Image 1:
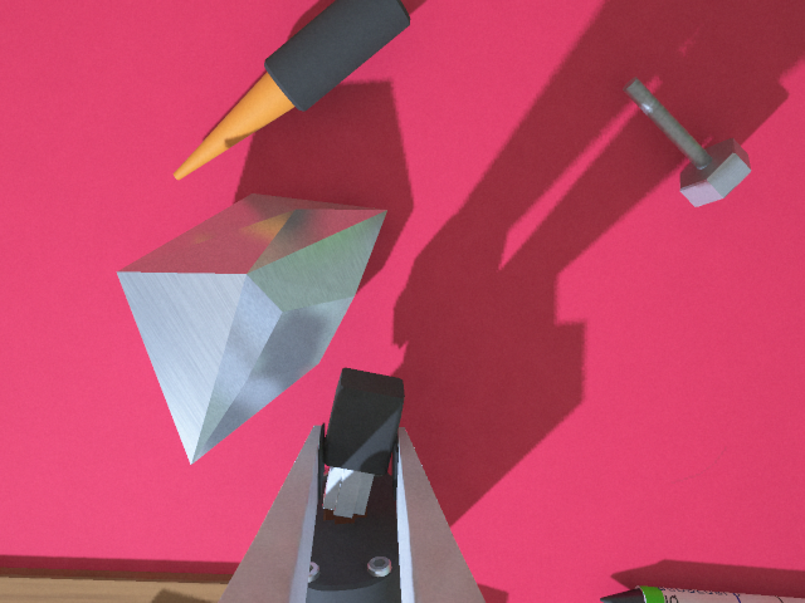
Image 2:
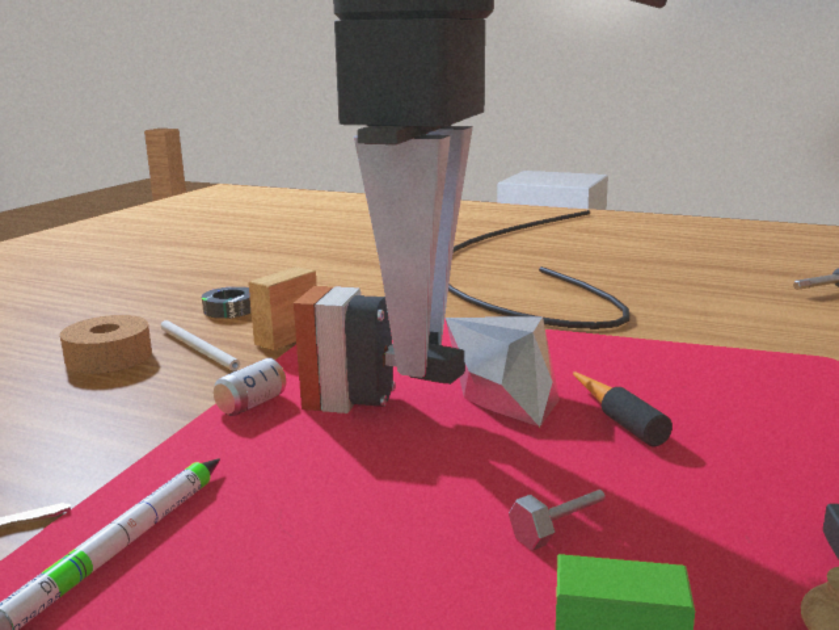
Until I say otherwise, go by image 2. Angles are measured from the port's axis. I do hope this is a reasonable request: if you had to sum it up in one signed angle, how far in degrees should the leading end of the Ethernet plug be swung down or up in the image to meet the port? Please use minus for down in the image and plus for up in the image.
-5°
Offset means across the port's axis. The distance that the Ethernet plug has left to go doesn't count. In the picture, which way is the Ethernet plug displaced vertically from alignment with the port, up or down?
Up
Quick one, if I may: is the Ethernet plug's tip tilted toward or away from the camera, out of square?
Away
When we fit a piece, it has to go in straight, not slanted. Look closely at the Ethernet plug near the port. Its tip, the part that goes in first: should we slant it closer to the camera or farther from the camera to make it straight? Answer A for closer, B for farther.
A
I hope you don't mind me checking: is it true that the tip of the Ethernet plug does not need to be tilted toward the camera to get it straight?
No
